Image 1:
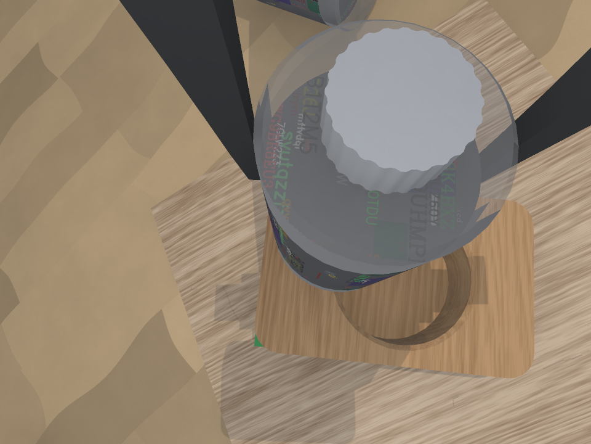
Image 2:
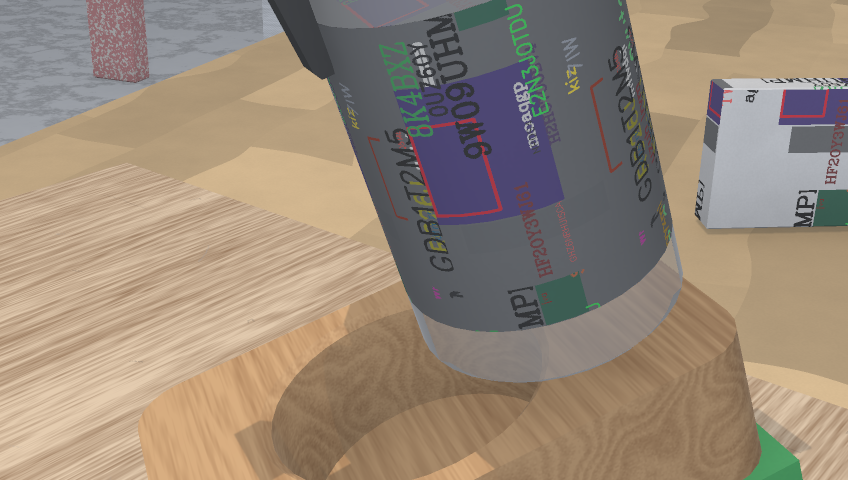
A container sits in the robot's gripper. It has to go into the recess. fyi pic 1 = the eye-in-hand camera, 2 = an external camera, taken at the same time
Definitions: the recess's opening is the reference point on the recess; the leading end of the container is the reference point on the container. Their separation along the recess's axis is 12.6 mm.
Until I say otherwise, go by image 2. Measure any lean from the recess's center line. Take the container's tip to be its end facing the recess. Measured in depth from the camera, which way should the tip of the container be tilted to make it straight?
Toward the camera

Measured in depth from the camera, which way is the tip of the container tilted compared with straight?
Away from the camera

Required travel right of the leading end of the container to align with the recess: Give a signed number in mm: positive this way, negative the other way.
-35

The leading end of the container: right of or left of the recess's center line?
Right

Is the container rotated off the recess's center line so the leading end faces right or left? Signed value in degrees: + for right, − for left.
0

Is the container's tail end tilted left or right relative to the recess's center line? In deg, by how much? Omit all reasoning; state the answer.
0°

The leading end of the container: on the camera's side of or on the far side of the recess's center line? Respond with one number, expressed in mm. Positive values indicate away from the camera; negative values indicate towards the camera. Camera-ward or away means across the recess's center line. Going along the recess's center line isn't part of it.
-9

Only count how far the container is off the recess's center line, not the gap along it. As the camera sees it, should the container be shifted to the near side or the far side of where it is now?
the far side
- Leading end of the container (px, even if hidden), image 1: (337, 228)
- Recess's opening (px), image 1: (404, 274)
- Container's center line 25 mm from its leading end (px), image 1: (345, 213)
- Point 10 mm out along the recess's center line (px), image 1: (410, 273)
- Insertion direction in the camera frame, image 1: [0.00, 0.19, 0.98]
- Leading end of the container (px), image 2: (550, 300)
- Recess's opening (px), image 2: (401, 380)
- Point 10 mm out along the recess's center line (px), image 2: (387, 343)
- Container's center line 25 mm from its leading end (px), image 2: (520, 196)
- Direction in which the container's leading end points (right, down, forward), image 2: [0.29, 0.81, 0.51]
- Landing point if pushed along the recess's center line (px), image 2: (565, 349)
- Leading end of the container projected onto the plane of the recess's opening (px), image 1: (335, 232)

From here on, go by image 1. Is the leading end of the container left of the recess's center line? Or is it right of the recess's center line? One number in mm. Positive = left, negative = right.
+30
